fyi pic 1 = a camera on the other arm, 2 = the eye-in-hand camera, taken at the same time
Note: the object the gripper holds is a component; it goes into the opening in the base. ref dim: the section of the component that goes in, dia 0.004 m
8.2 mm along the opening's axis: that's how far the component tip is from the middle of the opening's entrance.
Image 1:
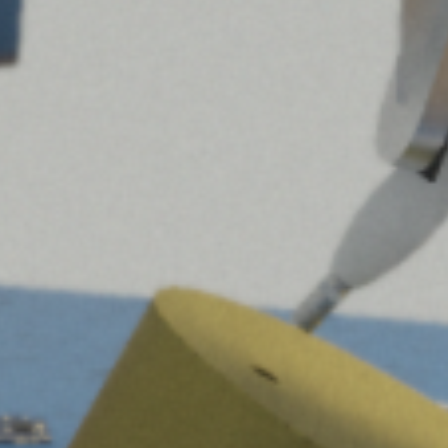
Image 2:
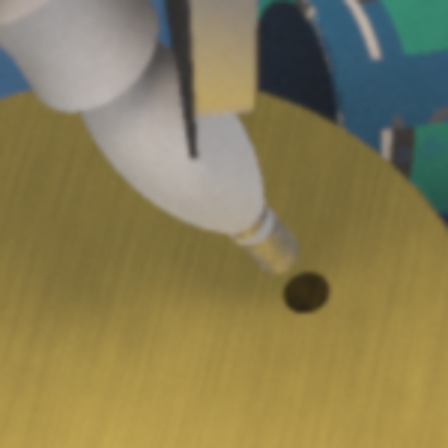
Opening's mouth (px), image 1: (264, 373)
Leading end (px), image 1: (299, 326)
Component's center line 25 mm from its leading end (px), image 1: (422, 191)
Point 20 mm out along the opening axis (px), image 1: (337, 251)
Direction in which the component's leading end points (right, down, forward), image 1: [-0.65, 0.74, 0.17]
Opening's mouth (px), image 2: (306, 292)
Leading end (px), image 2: (279, 254)
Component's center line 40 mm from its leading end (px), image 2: (52, 2)
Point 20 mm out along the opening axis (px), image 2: (262, 172)
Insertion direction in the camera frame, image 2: [0.19, 0.46, 0.87]
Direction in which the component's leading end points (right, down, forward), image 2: [0.40, 0.39, 0.83]
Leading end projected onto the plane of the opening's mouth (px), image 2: (296, 300)
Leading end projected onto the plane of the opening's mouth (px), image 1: (269, 375)

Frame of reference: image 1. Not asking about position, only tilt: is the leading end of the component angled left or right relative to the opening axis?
Left

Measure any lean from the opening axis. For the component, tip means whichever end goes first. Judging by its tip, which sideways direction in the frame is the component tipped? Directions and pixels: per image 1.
Left

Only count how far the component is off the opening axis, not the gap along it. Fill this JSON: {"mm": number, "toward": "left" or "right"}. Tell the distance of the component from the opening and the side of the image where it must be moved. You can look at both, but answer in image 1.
{"mm": 0.8, "toward": "left"}

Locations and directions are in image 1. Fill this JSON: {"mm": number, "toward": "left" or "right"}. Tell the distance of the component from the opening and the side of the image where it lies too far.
{"mm": 0.8, "toward": "right"}

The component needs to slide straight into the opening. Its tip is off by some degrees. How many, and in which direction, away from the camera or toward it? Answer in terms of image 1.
5 degrees, toward the camera.

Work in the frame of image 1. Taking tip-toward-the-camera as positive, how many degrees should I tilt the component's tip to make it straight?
-5 degrees

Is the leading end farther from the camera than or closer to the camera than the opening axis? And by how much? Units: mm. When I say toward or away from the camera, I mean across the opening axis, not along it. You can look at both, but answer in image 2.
Closer, 0.4 mm

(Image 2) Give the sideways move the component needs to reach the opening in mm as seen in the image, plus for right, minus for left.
+1.1 mm
